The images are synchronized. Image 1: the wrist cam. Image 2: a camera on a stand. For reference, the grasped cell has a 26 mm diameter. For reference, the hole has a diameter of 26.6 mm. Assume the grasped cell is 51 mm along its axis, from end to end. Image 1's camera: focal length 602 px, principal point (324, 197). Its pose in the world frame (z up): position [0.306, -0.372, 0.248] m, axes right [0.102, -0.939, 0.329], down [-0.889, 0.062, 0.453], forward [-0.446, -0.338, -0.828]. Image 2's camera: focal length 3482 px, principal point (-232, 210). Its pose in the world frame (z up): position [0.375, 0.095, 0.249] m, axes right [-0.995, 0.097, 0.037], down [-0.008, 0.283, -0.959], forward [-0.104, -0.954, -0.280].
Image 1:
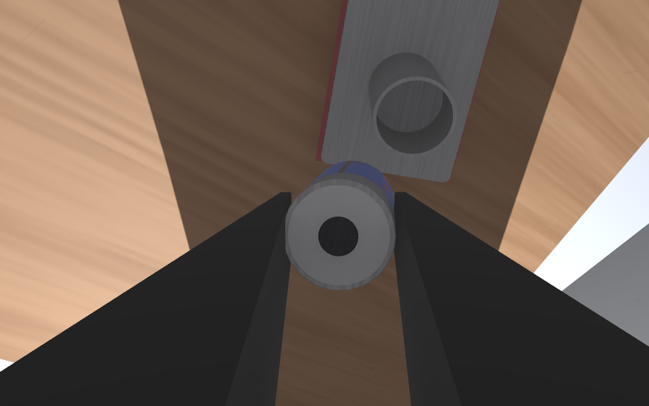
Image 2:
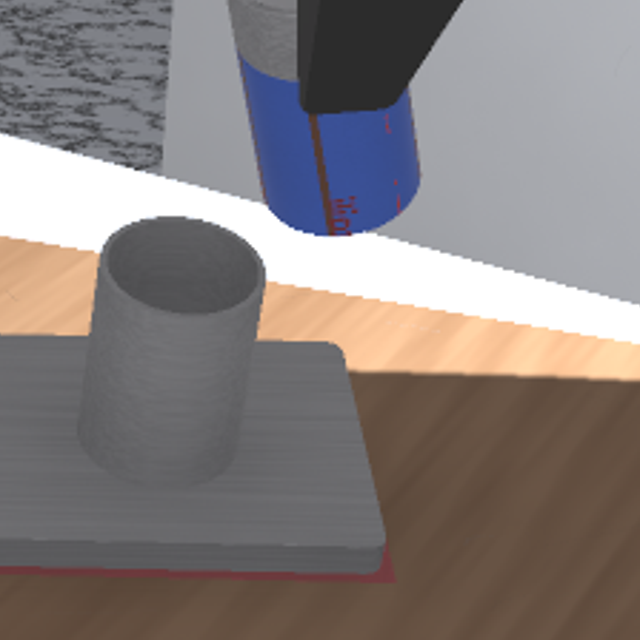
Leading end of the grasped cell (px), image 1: (352, 202)
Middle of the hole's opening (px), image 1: (414, 118)
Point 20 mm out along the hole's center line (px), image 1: (421, 137)
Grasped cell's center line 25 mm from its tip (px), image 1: (346, 216)
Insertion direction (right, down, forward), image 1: [0.03, -0.42, 0.90]
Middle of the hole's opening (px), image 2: (182, 266)
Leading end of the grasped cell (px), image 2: (341, 181)
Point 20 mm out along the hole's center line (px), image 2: (196, 175)
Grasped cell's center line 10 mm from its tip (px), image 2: (334, 138)
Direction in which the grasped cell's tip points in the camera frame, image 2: [0.22, 0.69, 0.69]
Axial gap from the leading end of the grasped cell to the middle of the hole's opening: 33 mm
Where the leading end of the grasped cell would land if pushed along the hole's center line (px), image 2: (312, 338)
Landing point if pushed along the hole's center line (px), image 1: (350, 162)
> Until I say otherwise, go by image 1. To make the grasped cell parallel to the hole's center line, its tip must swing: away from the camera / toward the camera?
Toward
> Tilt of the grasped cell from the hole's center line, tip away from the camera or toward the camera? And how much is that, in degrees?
17 degrees away
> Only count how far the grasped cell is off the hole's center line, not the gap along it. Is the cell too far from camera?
Yes
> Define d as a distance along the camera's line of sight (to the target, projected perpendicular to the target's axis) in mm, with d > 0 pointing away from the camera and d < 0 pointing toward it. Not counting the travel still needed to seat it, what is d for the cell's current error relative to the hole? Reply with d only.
12
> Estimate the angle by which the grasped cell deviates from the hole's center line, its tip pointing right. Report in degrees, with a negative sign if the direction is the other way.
1
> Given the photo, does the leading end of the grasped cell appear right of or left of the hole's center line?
Left
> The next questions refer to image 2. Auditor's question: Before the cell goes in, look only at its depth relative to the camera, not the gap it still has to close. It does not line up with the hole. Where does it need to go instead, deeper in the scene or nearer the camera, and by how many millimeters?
Deeper in the scene, 14 mm
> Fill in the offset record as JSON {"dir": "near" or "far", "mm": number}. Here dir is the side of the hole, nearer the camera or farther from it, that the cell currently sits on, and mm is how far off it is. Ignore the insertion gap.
{"dir": "near", "mm": 14}
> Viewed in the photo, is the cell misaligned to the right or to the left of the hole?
Right
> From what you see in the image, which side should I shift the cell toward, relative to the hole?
The left
